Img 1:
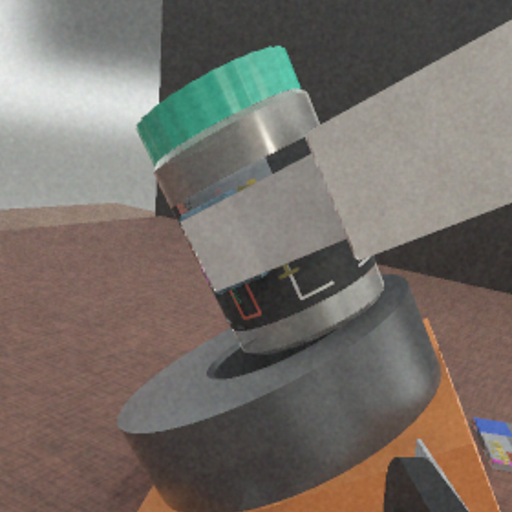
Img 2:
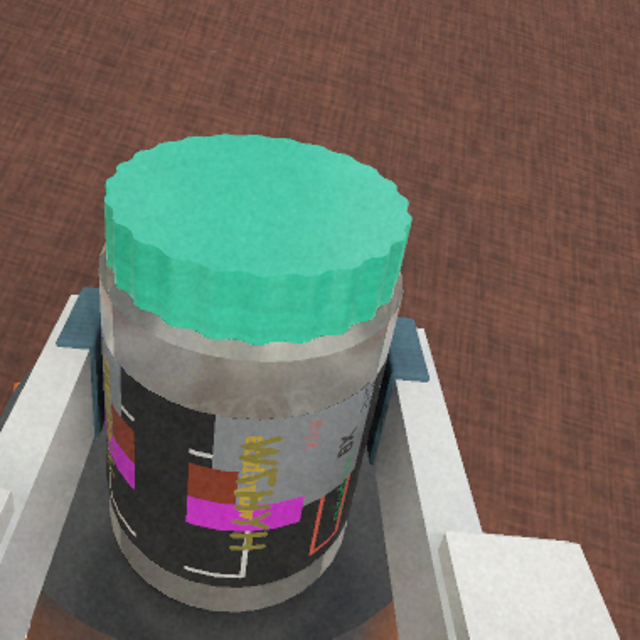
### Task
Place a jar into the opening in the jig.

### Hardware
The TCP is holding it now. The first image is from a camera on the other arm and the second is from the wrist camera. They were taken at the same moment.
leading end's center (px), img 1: (313, 319)
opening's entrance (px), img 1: (280, 337)
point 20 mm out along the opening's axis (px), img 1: (256, 288)
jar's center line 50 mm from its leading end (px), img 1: (251, 184)
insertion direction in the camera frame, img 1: [0.43, 0.85, 0.31]
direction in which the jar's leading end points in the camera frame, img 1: [0.43, 0.85, 0.31]
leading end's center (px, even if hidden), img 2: (229, 497)
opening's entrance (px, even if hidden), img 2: (227, 453)
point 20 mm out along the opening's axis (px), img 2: (232, 395)
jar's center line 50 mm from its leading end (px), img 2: (245, 330)
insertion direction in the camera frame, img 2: [-0.09, 0.86, 0.50]
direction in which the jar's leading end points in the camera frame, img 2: [-0.09, 0.86, 0.50]
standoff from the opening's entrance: 0.20 cm
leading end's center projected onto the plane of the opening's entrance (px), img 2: (229, 503)
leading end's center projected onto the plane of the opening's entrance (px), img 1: (315, 324)
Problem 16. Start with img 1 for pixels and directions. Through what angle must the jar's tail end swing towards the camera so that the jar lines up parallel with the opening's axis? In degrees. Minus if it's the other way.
0
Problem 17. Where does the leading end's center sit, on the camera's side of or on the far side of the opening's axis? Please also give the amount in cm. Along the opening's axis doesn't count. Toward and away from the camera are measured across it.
camera's side, 0.59 cm
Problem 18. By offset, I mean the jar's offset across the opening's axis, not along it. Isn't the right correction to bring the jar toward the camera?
No
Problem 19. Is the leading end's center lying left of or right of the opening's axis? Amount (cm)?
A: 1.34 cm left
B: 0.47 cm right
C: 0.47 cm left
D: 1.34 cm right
D
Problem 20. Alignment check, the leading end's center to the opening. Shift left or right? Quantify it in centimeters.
left, 1.34 cm
